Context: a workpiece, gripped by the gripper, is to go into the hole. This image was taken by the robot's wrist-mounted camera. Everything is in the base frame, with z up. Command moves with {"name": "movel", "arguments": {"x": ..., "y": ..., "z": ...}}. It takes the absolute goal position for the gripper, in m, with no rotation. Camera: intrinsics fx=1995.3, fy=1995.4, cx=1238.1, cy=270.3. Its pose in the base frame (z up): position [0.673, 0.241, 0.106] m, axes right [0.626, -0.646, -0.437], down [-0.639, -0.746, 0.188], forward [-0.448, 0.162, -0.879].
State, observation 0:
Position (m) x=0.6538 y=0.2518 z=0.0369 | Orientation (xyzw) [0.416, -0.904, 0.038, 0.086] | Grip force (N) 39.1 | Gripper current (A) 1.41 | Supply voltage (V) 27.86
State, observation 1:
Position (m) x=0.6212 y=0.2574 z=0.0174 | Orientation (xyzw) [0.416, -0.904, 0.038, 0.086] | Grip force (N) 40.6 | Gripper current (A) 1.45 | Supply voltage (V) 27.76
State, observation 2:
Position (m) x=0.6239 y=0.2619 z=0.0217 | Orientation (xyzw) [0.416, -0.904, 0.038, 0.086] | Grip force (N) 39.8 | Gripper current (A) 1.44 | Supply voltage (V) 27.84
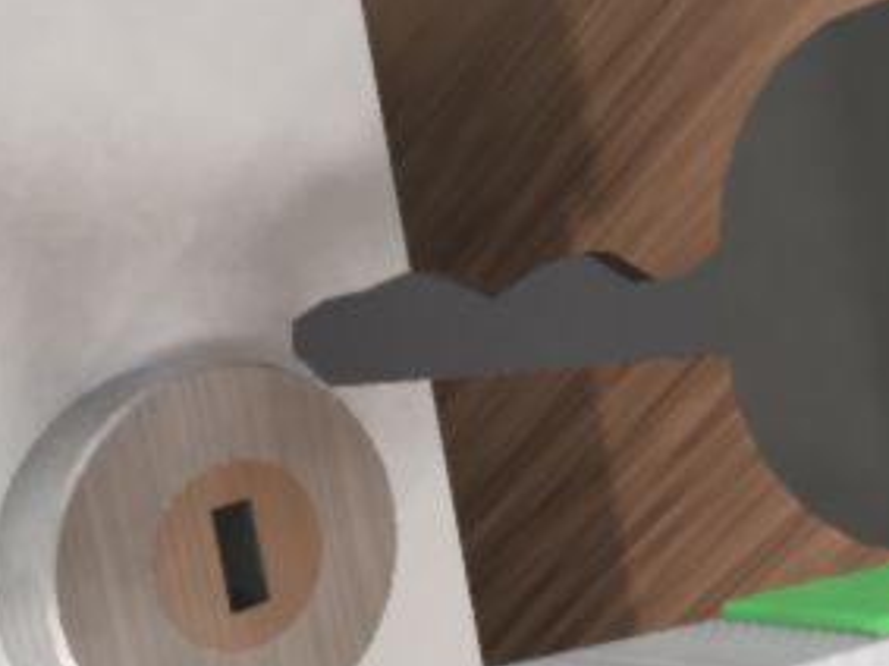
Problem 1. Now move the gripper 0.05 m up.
{"name": "movel", "arguments": {"x": 0.6239, "y": 0.2619, "z": 0.0717}}
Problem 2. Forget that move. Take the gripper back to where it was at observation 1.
{"name": "movel", "arguments": {"x": 0.6212, "y": 0.2574, "z": 0.0174}}
